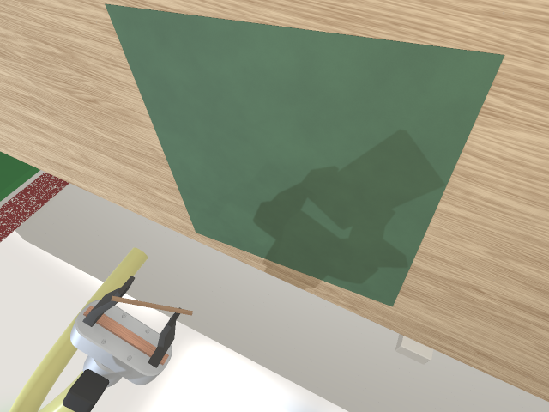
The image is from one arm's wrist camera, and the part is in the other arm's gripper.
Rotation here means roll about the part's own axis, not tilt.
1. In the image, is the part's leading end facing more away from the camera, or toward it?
Toward
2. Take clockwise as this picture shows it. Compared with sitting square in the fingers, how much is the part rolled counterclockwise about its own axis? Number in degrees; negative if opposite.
+21
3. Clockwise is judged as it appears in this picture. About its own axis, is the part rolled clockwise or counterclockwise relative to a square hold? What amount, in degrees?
Counterclockwise, 21°
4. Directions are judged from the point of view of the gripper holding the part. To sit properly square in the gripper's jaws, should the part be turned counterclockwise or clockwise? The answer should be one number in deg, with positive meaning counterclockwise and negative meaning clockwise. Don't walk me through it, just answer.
+21
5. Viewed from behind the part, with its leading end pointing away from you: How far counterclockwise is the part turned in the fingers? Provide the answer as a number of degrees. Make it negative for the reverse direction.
-21
